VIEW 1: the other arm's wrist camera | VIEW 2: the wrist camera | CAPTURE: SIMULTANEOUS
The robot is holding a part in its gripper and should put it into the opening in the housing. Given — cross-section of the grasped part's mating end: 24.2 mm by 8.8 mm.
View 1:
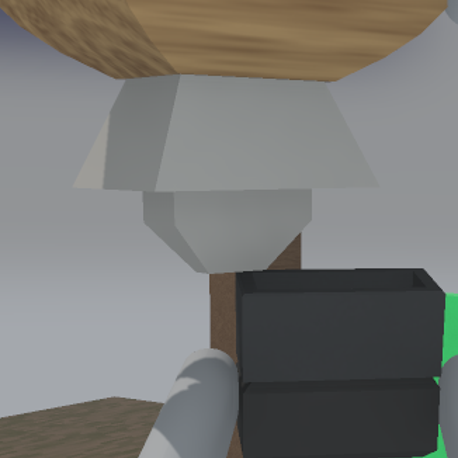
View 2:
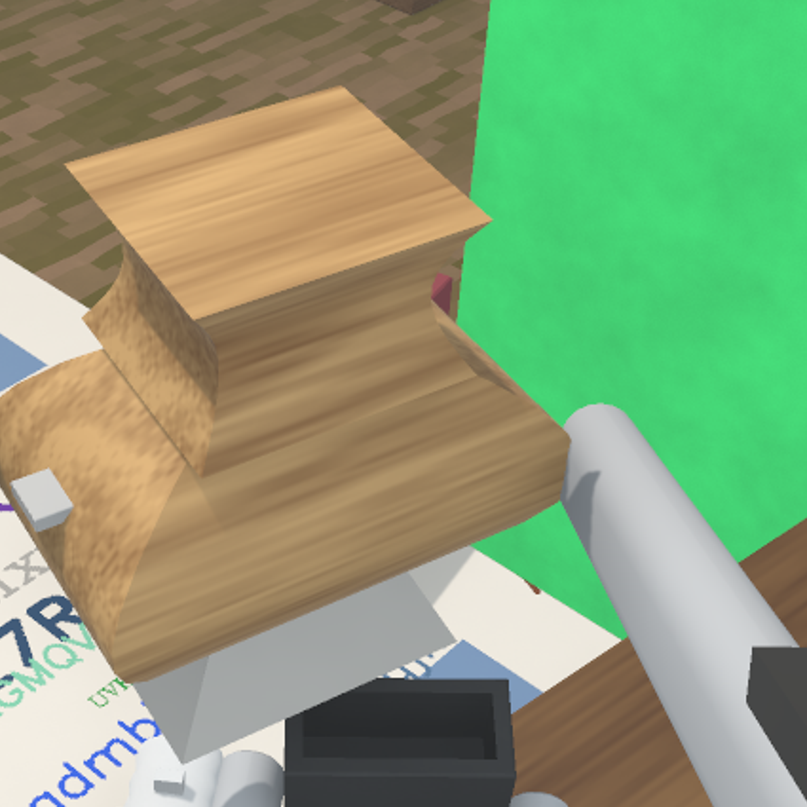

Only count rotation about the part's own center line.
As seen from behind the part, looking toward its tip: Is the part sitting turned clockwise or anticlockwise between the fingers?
anticlockwise
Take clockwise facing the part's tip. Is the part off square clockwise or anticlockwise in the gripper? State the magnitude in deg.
clockwise, 30 deg
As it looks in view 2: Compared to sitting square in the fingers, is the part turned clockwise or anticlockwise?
anticlockwise
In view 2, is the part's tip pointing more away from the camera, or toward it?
away
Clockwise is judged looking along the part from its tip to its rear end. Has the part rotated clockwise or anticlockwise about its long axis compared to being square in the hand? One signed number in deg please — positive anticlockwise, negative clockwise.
-30
